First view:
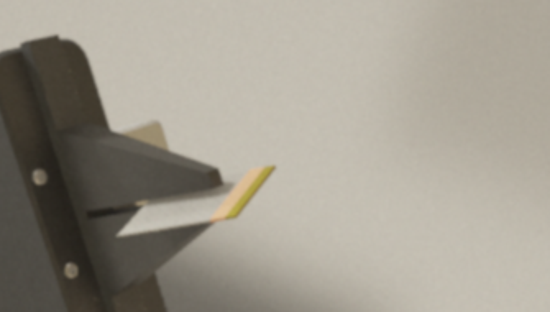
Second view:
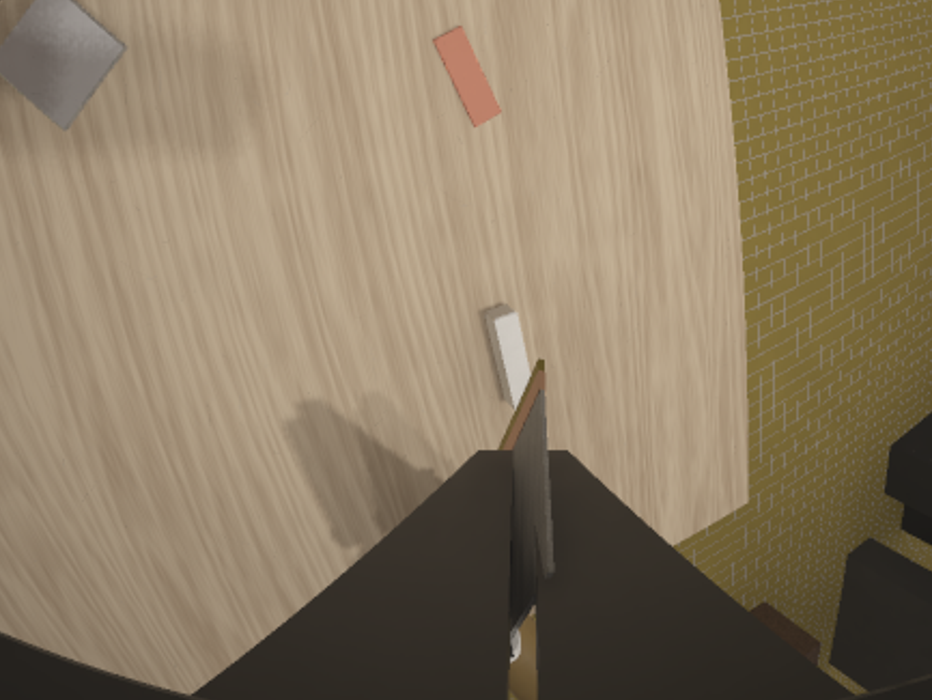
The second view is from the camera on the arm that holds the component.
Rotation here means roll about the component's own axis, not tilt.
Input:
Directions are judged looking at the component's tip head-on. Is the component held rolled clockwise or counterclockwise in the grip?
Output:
Counterclockwise

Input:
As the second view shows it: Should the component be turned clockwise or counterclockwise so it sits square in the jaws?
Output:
Counterclockwise

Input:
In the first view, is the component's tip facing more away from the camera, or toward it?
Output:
Toward
